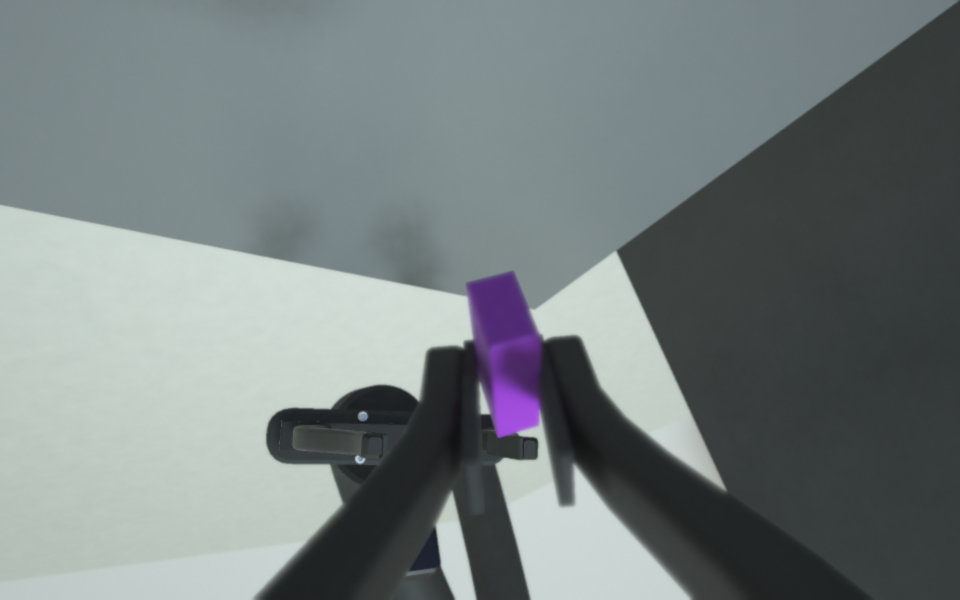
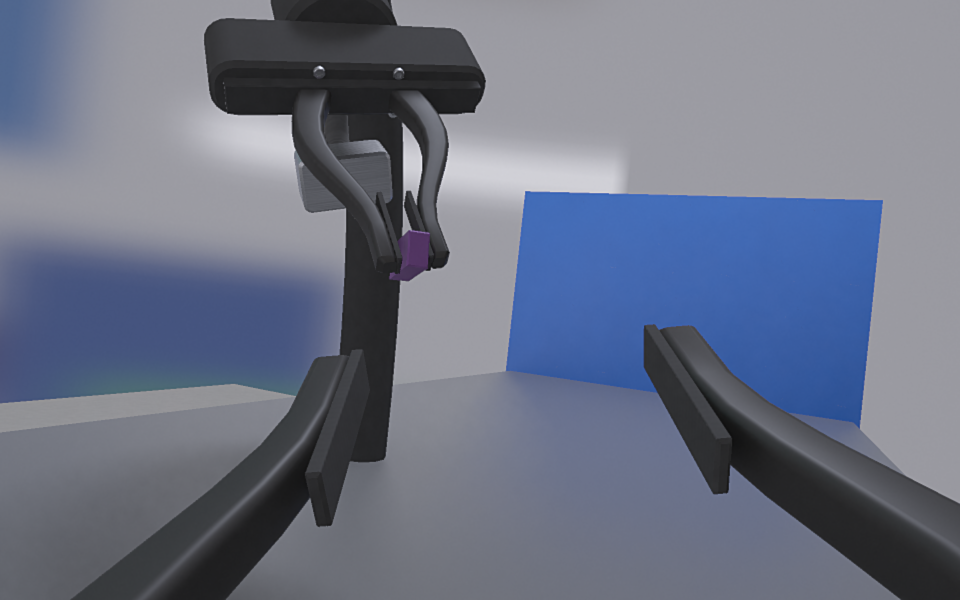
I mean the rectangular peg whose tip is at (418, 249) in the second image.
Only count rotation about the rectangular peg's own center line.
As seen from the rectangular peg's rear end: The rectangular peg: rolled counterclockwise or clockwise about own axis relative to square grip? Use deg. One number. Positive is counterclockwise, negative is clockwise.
12
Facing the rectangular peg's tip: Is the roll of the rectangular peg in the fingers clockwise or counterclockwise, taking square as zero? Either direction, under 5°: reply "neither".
clockwise
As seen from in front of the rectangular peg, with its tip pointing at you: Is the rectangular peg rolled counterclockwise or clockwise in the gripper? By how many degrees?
clockwise, 12°
